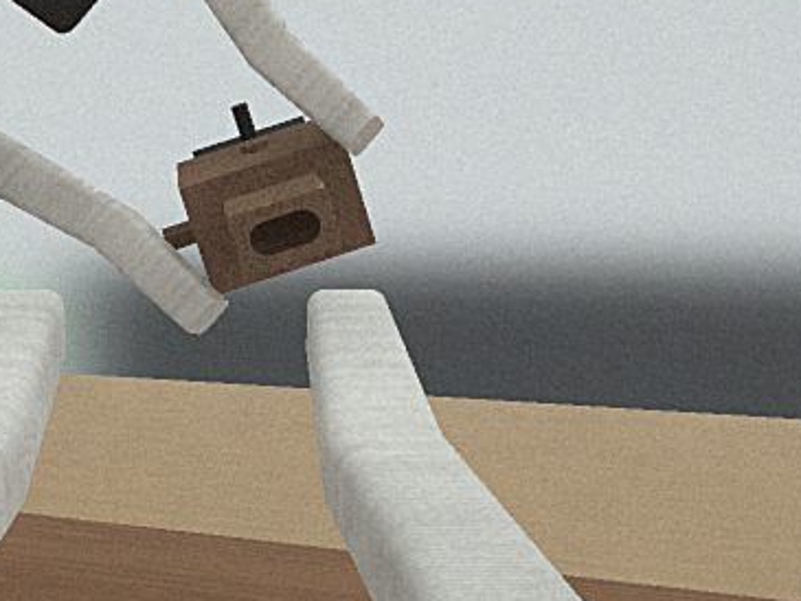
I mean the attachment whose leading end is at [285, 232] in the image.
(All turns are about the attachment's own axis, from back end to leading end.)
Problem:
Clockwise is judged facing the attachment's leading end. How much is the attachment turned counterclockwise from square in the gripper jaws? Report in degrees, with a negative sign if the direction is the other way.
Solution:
-31
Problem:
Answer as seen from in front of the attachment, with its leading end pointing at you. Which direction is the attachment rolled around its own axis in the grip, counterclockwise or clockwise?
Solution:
clockwise
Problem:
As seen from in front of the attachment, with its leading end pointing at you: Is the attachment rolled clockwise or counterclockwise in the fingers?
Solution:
clockwise
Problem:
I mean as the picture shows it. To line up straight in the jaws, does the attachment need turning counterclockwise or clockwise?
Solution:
counterclockwise
